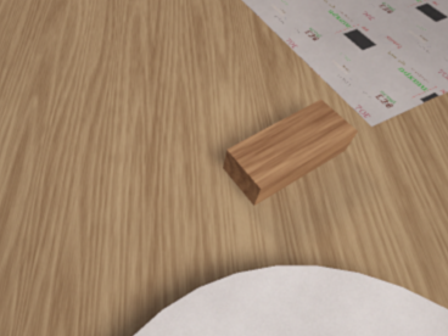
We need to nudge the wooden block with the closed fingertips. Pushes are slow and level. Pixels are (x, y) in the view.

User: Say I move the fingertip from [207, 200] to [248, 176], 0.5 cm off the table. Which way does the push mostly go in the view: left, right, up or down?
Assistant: right

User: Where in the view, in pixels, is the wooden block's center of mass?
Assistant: [289, 150]

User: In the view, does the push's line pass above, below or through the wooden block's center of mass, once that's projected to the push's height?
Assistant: Through it

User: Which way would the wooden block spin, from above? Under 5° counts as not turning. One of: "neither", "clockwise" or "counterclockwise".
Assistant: neither
